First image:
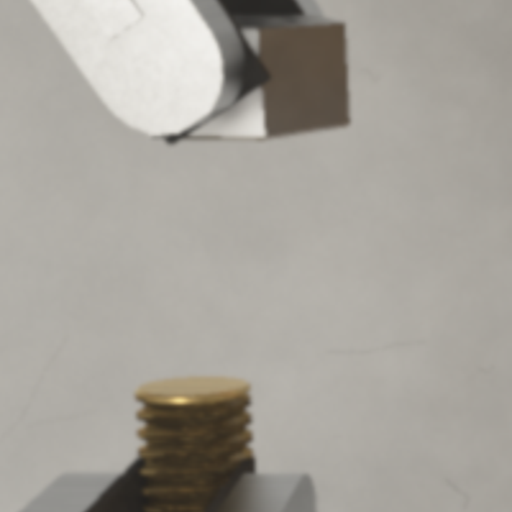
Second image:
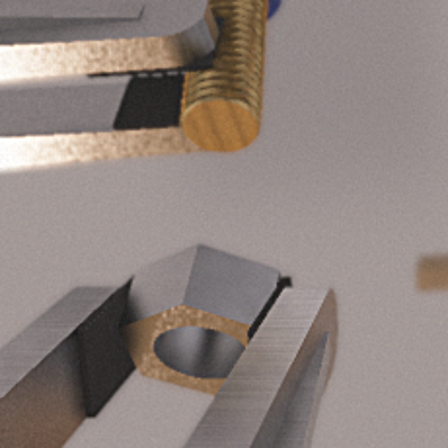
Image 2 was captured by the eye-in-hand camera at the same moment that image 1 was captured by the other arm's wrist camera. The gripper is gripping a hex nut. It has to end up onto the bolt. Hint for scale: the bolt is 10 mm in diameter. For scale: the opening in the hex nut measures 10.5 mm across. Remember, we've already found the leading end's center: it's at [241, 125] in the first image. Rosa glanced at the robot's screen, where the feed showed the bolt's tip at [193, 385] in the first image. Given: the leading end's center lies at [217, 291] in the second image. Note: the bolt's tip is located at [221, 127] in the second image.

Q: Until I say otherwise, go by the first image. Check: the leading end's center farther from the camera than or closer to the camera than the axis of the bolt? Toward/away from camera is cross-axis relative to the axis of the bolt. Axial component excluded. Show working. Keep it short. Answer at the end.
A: The first image: leading end at [241, 125], bolt at [193, 385]
The second image: leading end at [217, 291], bolt at [221, 127]
Let g be the gap along the axis, d the offset away from the first image's camera, and s the offset to the right in the first image
s ≈ 4.8 mm
In the first image it looks 21.4 mm out along the axis: 0.98 g + 0.17 d = 21.4
In the second image it looks 1.2 mm across the axis (right is positive): 0.81 d + 0.58 s = 1.2
Solving: g = 22.2 mm, d = -2.0 mm
Answer: closer
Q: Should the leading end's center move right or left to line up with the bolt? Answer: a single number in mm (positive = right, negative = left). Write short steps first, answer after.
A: Leading end at [241, 125], bolt at [193, 385]
Gap along the axis ≈ 22.1 mm
Pushed straight on, it lands at [251, 386]
Its miss has a component of 57.5 px right
Scale that way ≈ 12.1 px/mm
Offset = 57.5 / 12.1 = 4.8 mm
Answer: -4.8
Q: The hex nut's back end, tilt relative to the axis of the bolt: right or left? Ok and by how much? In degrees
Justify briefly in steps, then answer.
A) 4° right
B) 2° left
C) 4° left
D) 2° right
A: Leading end at [241, 125]
10 mm back along its center line: [232, 2]
If it were straight, that would be at [236, 2]
The difference has a component of 4.3 px left
At about 12.65 px/mm, that's 4.3 / 12.65 = 0.3 mm
Its back end leans asin(0.3 / 10) = 2° that way, so its leading end points right
Answer: B
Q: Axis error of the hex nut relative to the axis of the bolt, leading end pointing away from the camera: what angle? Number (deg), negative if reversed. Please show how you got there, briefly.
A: If it were straight, the hex nut would be seen about 90° from end-on
It's seen about 82° from end-on
Its back end leans 90 - 82 = 8° closer to the camera, so its leading end points farther from the camera
Answer: 8
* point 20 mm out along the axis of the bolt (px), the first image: [183, 150]
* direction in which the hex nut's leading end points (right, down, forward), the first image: [0.00, 0.96, 0.28]
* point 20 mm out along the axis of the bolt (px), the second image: [210, 249]
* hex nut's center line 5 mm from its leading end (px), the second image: [208, 327]
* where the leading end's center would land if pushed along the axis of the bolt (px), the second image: [228, 156]
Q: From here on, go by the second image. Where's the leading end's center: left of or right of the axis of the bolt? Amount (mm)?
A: right, 1.2 mm
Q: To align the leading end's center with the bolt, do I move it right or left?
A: left
